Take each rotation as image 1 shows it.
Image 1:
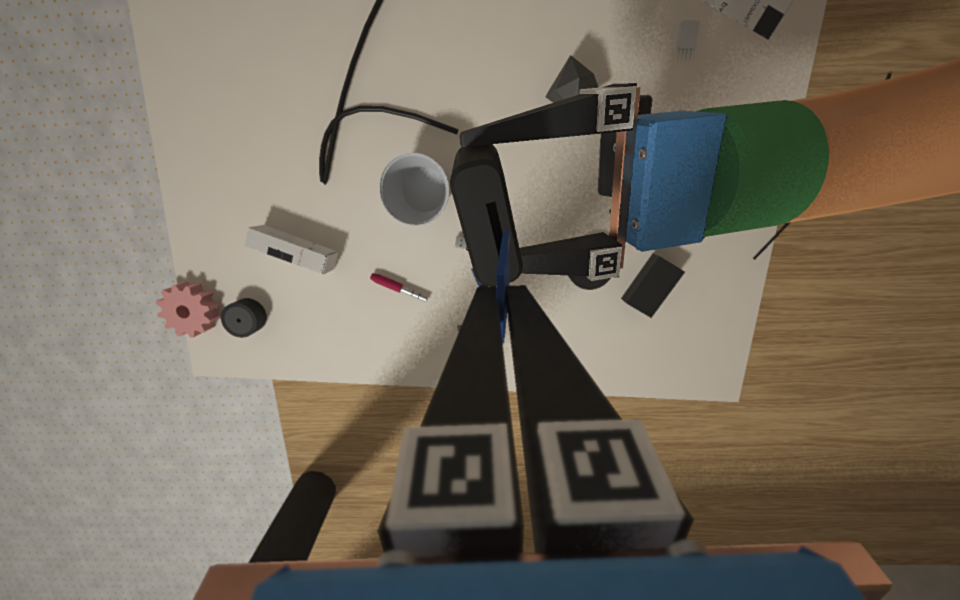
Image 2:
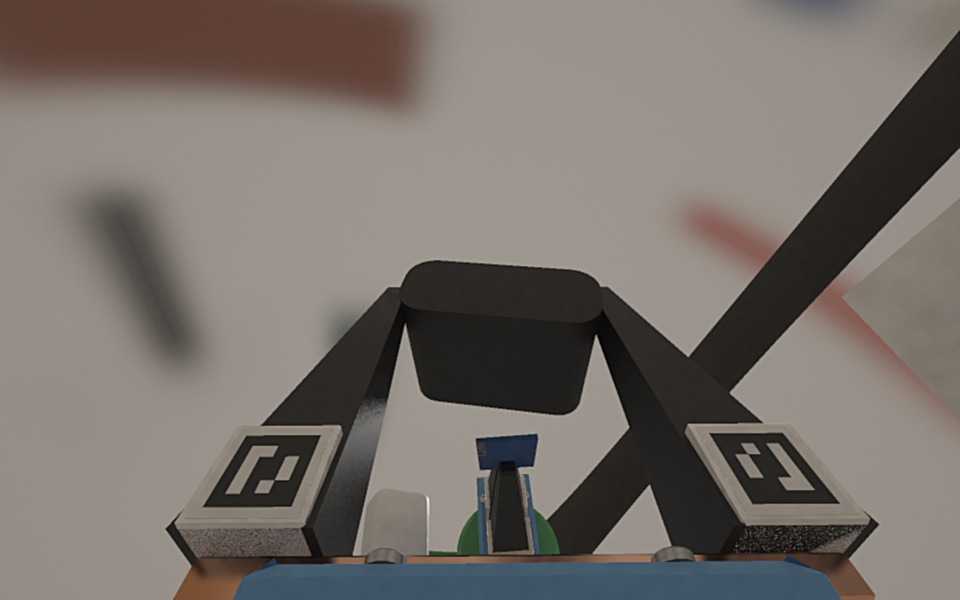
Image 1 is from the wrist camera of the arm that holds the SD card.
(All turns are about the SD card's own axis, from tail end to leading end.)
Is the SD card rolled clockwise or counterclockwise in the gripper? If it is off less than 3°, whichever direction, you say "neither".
neither
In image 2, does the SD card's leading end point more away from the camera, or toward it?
toward
